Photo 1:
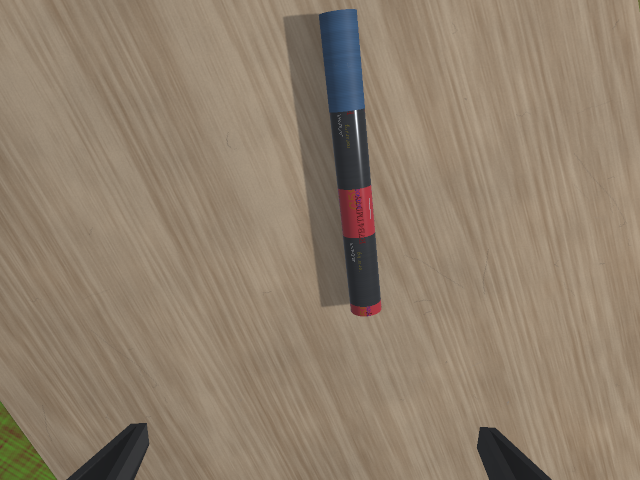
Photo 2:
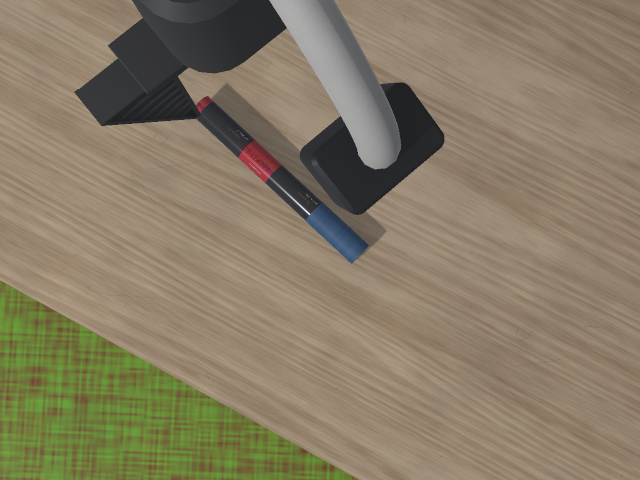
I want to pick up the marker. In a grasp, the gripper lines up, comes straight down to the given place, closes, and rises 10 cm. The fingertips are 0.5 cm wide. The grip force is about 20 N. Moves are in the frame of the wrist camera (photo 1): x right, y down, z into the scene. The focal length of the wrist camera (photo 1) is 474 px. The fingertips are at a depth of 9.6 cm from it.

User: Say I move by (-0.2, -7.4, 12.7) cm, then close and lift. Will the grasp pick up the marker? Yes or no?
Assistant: Yes
